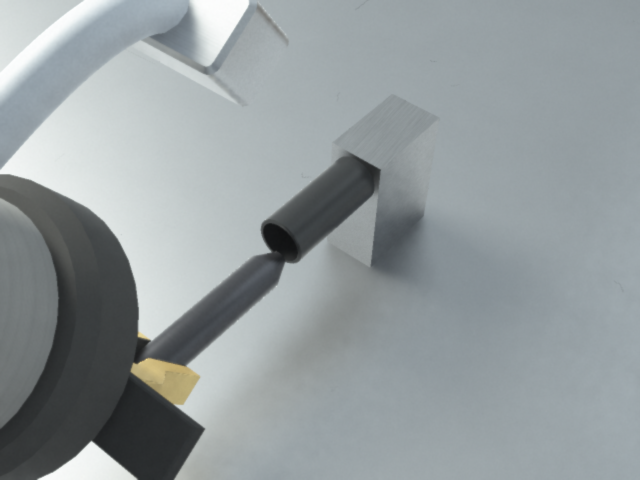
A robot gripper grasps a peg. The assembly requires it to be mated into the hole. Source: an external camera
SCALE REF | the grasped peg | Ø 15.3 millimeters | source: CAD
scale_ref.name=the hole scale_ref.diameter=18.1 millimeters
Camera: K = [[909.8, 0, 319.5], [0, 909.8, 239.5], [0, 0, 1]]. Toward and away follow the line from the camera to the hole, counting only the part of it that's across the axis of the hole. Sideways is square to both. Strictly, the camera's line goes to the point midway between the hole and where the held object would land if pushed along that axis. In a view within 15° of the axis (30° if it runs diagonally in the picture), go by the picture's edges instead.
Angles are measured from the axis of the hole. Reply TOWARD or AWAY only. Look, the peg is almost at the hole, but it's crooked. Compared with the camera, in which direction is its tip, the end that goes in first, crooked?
TOWARD
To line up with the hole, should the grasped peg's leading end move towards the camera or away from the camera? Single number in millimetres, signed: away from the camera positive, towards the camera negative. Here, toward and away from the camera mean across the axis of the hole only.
-3.1
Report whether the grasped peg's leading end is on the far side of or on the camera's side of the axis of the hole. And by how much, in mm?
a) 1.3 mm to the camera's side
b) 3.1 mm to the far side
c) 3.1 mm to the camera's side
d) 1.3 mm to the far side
b
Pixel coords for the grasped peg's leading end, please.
(279, 257)
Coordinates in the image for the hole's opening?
(280, 242)
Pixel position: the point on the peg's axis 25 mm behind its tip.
(235, 296)
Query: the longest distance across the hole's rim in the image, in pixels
46
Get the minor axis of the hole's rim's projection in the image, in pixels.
23
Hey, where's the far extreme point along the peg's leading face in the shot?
(277, 260)
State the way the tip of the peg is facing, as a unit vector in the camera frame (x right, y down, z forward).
[0.66, -0.58, 0.48]
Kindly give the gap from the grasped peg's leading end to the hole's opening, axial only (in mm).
3.0
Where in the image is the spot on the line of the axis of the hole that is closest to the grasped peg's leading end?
(275, 246)
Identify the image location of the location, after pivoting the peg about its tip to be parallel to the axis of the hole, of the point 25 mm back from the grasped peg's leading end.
(237, 295)
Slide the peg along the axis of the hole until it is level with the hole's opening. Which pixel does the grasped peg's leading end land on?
(284, 253)
